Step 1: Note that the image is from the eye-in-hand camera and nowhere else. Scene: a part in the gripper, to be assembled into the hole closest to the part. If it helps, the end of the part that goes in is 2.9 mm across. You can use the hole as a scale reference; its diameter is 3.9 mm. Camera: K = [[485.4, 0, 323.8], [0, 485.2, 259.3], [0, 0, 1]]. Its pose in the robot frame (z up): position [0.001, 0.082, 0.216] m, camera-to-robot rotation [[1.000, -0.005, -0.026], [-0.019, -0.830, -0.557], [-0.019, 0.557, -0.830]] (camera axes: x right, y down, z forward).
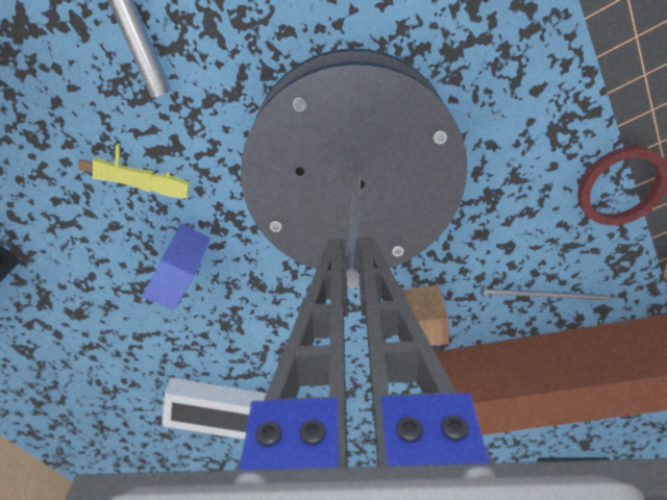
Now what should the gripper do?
Swing the part's tail end 3.5° right, pivoting on its leading end. Move the part 0.8 mm right and 5.0 mm away from the camera. Then slide it straight in.

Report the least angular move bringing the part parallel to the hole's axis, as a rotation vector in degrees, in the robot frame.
[0, 4, 0]

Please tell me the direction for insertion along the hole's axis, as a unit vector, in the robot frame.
[0.00, 0.00, -1.00]
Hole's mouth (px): (360, 184)
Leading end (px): (357, 174)
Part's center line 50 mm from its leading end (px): (353, 238)
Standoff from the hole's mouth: 1.4 mm
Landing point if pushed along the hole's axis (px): (357, 173)
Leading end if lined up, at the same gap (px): (360, 185)
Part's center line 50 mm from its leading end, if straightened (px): (363, 239)
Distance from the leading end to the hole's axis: 5.1 mm
